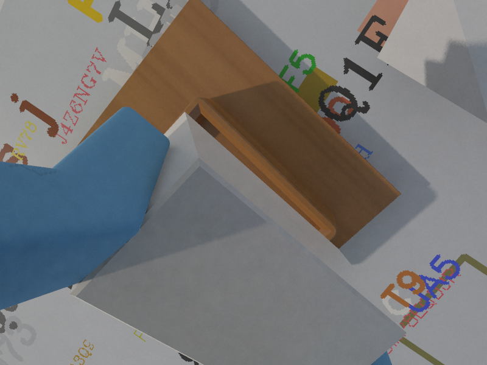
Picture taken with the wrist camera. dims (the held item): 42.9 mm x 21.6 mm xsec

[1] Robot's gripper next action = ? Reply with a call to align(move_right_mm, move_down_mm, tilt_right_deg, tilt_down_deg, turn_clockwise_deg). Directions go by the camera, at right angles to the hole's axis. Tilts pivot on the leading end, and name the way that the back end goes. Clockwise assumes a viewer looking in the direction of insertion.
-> align(-7.6, 3.8, -22, -12, -2)
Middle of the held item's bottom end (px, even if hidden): (231, 227)
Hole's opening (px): (229, 203)
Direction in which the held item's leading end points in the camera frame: [-0.21, -0.38, 0.90]
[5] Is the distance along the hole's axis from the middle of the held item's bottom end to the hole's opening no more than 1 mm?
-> No
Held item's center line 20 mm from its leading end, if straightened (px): (201, 271)
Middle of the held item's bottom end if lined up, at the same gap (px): (194, 244)
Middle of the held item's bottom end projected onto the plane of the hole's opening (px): (255, 191)
